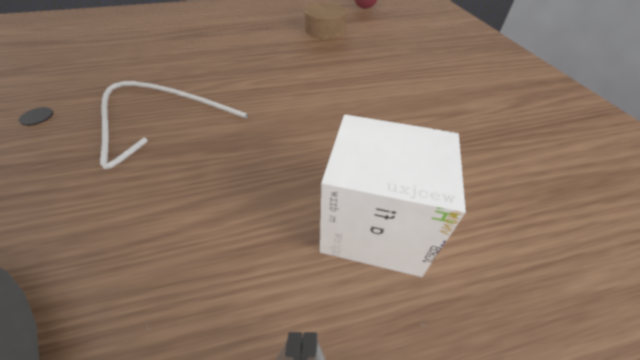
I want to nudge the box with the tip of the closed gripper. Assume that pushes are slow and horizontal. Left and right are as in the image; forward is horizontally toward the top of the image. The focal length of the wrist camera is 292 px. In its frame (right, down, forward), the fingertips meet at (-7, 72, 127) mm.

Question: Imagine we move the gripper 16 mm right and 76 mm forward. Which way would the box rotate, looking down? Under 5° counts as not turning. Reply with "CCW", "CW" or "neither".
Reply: CW
